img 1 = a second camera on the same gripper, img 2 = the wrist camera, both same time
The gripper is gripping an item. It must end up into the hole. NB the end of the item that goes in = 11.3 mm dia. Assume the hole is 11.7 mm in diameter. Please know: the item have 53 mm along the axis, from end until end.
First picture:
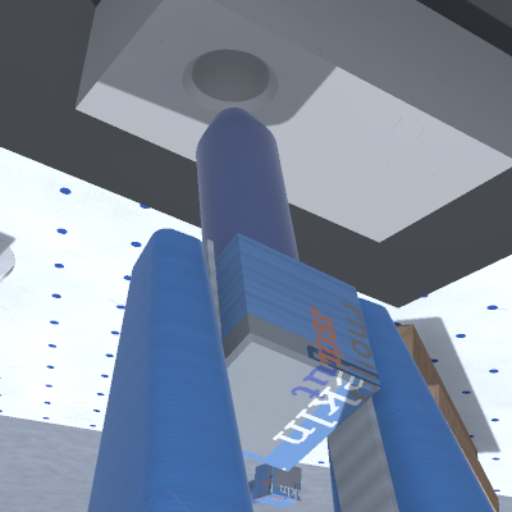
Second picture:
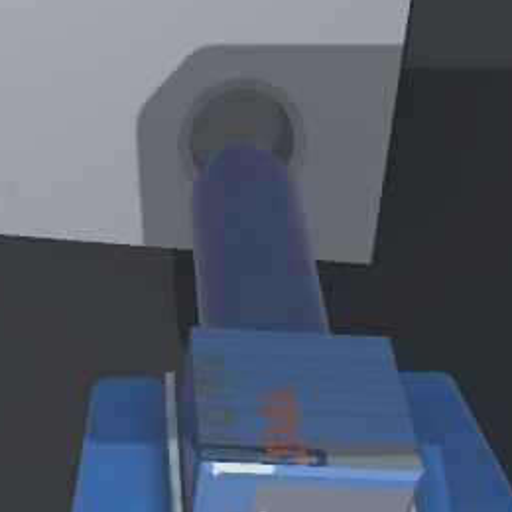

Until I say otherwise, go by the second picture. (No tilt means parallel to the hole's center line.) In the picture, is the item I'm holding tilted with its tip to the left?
Yes
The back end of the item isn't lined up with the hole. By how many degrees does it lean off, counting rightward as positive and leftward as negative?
+1.8°
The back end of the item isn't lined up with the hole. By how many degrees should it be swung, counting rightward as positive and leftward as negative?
-1.8°
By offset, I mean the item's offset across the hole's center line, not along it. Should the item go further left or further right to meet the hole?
right
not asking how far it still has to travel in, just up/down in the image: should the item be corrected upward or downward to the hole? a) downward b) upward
b
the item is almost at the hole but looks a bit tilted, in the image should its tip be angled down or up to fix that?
its tip should be angled down.
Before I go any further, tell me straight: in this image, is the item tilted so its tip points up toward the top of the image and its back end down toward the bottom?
Yes
